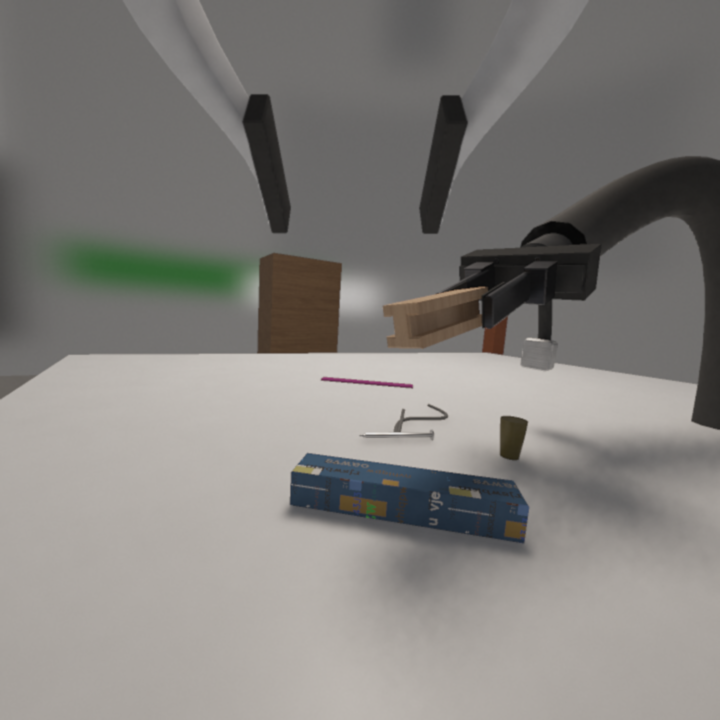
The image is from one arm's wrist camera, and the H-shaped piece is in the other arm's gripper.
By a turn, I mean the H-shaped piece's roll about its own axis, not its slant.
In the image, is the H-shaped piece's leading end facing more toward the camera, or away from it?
Toward
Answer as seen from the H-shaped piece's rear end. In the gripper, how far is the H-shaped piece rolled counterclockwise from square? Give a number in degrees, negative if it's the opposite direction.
-8
